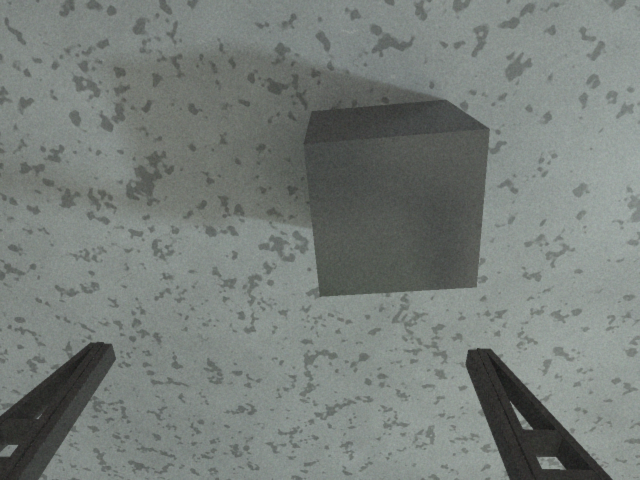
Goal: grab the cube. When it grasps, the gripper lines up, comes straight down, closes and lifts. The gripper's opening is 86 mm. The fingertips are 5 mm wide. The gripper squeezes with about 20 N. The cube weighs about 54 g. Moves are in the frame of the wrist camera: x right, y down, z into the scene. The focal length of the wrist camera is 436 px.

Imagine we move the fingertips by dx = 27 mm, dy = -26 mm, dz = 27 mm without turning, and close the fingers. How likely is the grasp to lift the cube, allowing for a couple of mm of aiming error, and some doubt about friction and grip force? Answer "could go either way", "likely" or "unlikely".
unlikely

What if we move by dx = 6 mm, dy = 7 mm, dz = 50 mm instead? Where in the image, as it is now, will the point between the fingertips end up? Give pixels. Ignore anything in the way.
(314, 335)

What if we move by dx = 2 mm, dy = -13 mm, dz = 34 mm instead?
(301, 284)
